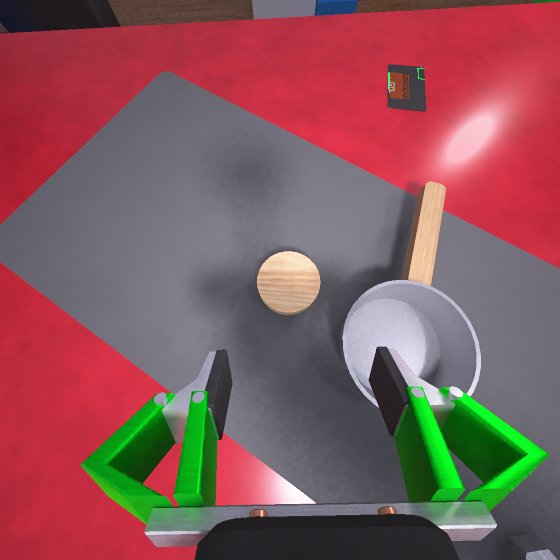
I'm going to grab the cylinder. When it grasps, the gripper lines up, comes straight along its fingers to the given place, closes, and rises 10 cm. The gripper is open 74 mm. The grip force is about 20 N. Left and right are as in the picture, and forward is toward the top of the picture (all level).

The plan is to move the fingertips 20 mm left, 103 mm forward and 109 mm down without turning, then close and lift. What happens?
A finger hits the cylinder on the way in.

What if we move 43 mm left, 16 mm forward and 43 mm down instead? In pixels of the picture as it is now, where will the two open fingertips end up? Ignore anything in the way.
(183, 338) and (287, 335)

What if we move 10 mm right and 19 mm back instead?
(247, 408) and (395, 404)

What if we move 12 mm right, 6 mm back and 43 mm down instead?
(260, 371) and (368, 368)

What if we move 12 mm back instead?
(228, 392) and (374, 389)

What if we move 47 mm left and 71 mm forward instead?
(157, 242) and (281, 239)

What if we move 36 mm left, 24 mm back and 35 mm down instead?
(182, 402) and (298, 399)

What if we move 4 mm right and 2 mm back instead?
(238, 370) and (380, 367)

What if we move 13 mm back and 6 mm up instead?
(226, 396) and (379, 393)
